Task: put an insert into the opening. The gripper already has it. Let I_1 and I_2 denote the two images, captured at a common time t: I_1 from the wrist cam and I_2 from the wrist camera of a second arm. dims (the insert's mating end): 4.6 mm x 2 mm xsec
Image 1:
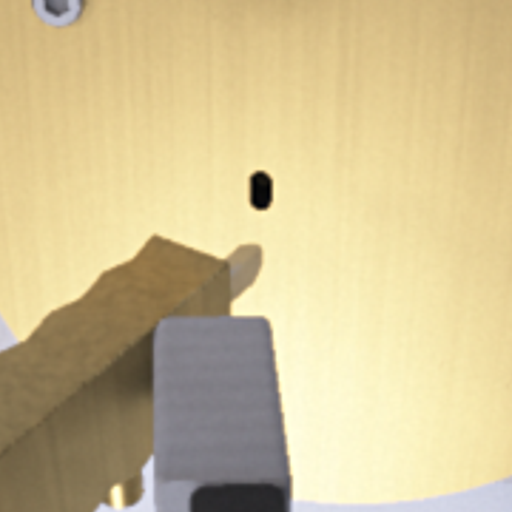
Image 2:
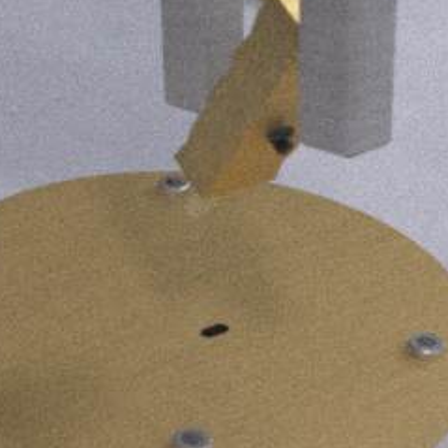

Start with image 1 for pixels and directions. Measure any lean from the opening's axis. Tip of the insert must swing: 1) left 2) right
1

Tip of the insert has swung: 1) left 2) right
2

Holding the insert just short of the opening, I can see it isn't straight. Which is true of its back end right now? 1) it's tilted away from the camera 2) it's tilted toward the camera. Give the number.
1

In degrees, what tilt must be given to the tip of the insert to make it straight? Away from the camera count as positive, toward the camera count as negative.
+7°

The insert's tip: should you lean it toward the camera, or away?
away

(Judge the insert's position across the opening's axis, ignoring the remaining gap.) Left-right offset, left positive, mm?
-1.1 mm

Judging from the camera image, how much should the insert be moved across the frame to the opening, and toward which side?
1.1 mm toward the left

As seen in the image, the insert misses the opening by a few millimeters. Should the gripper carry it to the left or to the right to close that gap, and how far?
To the left, 1.1 mm

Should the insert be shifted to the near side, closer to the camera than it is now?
No

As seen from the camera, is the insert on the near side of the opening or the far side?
near
